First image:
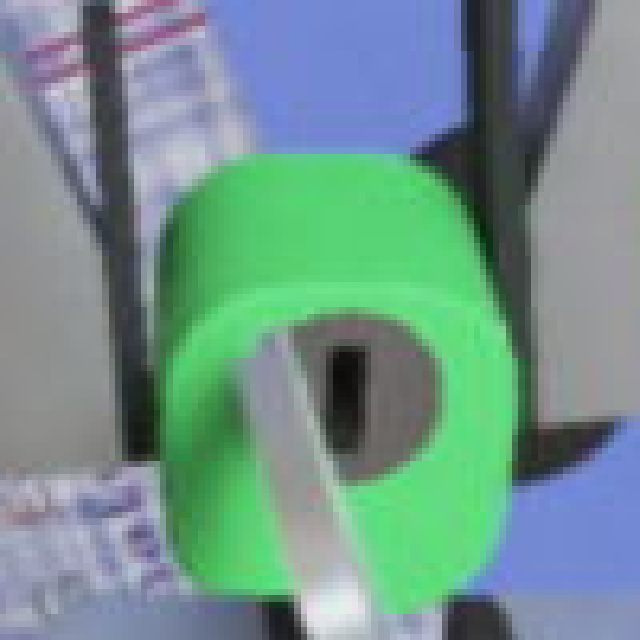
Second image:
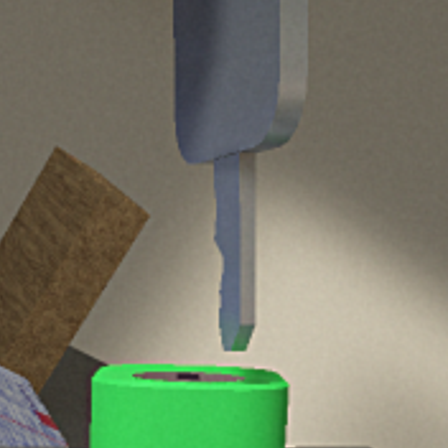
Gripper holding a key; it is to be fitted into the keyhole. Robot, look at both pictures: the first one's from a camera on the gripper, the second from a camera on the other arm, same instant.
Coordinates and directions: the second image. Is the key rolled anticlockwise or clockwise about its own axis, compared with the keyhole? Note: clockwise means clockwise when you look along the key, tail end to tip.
anticlockwise

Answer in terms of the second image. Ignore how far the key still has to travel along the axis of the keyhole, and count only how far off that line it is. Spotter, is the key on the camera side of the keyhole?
Yes

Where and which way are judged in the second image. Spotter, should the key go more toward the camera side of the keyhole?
No

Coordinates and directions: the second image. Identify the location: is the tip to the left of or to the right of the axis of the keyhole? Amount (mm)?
right, 5.1 mm

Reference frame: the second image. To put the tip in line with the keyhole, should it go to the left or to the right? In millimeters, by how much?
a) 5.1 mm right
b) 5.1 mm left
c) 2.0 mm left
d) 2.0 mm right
b

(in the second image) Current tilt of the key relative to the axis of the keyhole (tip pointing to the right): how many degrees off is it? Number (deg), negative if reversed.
3

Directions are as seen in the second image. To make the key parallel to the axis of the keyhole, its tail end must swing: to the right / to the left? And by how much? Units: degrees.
right, 3°
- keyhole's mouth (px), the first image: (345, 399)
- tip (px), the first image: (278, 354)
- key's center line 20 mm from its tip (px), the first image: (322, 510)
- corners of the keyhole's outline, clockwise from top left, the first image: (328, 344), (369, 344), (361, 453), (321, 453)
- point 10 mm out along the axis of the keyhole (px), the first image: (359, 474)
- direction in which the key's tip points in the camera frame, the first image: [-0.05, -0.55, 0.83]
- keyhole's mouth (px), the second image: (188, 376)
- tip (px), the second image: (234, 350)
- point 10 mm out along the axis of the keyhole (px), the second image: (192, 290)
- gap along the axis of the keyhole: 3.6 mm
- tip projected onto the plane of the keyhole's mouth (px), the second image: (232, 382)
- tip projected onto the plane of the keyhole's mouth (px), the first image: (274, 329)

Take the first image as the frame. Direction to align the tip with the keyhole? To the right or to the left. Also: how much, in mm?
right, 3.7 mm

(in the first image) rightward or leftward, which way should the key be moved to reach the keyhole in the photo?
rightward
